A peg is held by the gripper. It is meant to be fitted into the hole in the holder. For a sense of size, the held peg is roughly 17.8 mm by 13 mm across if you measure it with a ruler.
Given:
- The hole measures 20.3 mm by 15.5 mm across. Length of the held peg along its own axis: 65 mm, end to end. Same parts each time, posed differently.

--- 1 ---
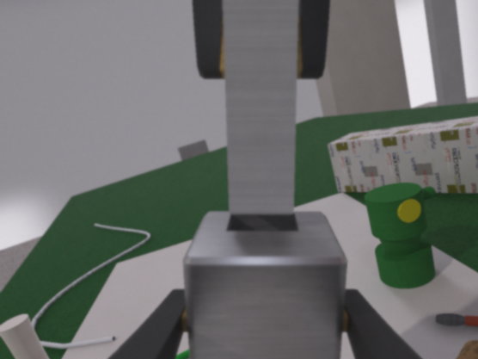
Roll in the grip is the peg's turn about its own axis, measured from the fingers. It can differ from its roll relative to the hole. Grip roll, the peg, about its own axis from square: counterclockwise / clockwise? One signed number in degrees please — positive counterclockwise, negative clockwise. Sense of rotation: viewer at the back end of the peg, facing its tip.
0
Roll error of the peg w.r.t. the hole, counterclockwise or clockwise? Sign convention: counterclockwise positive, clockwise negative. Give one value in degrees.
0
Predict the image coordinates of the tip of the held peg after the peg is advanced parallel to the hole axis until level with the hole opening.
(261, 222)

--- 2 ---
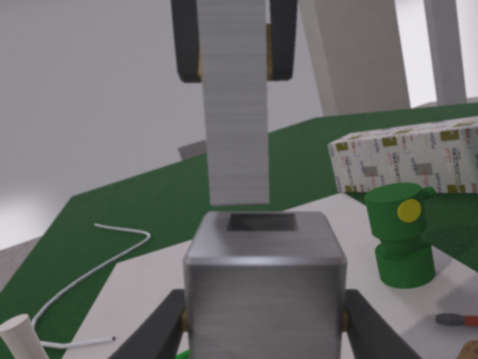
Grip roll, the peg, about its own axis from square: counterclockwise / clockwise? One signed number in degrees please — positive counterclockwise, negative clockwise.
0
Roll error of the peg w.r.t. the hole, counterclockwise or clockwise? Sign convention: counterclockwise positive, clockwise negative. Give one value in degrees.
1
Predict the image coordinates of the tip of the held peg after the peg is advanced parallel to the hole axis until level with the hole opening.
(241, 211)

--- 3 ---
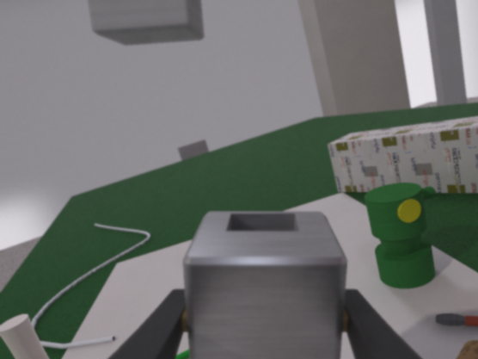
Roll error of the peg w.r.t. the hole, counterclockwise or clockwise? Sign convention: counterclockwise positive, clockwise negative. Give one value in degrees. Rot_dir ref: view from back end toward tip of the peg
-4
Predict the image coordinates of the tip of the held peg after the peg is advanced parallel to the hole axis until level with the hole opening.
(170, 255)
